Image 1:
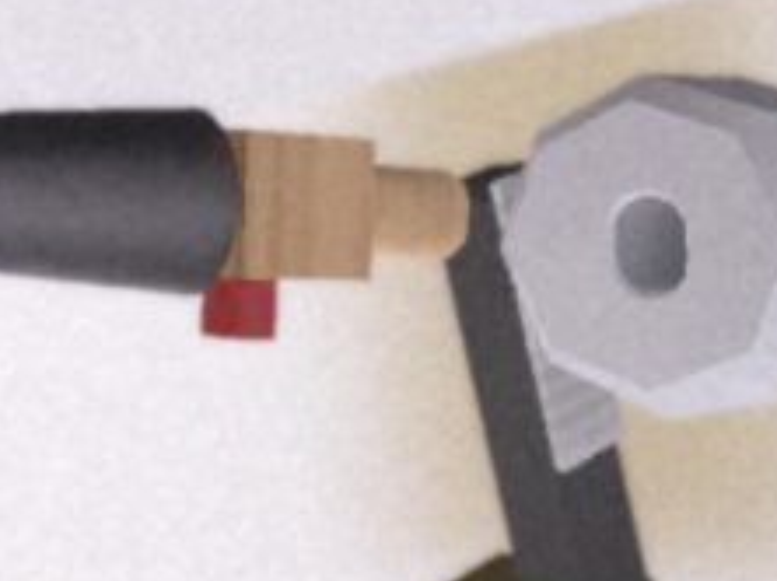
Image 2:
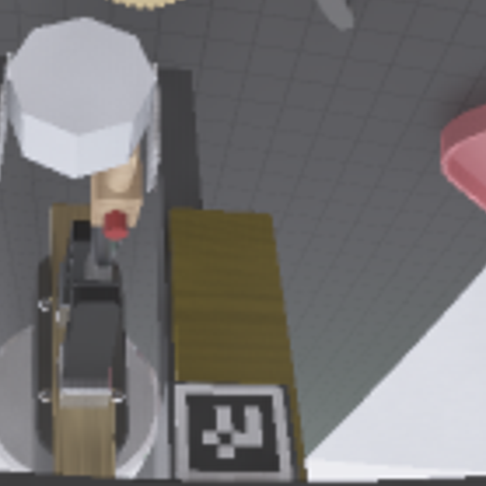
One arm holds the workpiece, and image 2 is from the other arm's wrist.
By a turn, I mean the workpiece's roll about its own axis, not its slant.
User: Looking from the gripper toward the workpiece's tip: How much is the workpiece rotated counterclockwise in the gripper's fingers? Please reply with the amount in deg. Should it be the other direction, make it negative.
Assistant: 0
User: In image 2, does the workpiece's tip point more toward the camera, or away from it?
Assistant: toward
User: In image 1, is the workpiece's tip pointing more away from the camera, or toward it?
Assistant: away
